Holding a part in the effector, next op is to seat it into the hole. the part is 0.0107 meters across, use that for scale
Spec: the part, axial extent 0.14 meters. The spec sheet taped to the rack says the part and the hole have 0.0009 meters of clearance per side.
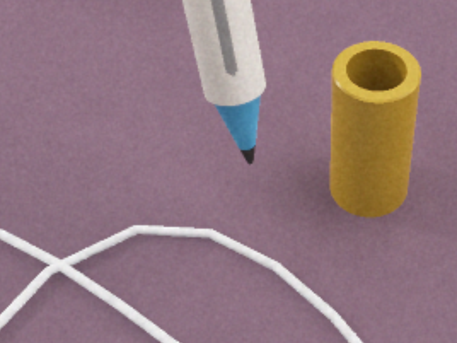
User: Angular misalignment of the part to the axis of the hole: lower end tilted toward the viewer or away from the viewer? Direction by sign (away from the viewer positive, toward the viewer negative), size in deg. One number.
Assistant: -12

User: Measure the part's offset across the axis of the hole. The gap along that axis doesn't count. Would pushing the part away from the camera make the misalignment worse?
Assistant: No

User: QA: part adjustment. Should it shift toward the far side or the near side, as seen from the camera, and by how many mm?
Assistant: Far side, 25 mm

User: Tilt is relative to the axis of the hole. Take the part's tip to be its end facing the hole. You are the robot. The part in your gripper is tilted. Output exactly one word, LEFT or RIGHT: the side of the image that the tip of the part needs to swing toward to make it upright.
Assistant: LEFT

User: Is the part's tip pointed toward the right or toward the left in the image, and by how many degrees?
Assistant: Toward the right, 7°

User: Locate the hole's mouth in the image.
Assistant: [376, 69]

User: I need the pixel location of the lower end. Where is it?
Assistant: [250, 162]

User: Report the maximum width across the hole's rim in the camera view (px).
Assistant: 61 px

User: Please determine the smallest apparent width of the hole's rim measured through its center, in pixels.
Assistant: 42 px

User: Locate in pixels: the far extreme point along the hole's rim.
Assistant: [375, 48]

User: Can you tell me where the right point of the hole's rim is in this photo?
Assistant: [407, 69]

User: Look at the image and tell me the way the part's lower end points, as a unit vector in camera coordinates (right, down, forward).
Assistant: [0.11, 0.83, 0.55]

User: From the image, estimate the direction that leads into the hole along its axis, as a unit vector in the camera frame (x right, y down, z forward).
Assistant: [-0.02, 0.70, 0.71]

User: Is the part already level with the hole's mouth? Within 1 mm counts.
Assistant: Yes

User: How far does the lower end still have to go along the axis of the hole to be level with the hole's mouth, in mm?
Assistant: 0 mm

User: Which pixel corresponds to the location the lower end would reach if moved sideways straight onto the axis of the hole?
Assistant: [376, 68]

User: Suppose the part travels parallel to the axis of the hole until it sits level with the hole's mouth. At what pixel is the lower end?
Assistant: [250, 163]
